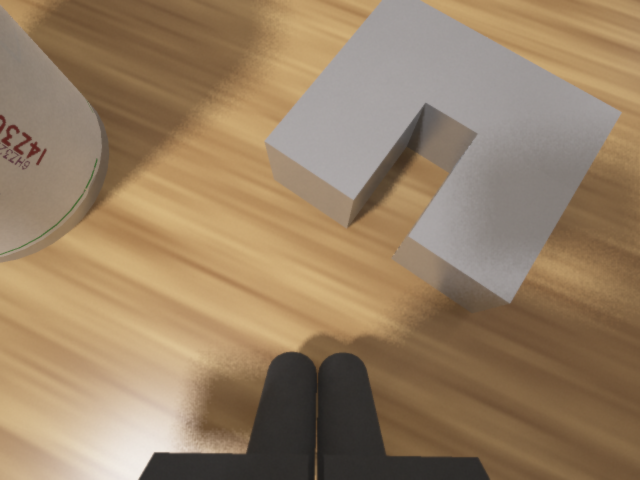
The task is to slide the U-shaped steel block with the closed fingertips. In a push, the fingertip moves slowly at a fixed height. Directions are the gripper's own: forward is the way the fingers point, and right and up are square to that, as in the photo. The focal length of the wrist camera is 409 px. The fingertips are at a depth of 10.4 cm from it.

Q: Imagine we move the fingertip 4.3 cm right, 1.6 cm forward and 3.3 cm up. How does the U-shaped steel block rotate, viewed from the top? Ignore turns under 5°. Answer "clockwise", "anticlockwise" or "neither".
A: anticlockwise

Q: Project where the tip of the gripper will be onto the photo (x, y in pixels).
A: (474, 238)

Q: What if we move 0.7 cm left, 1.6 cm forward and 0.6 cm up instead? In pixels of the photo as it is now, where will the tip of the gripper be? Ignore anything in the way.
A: (294, 328)

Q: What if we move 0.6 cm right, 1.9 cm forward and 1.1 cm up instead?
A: (338, 308)
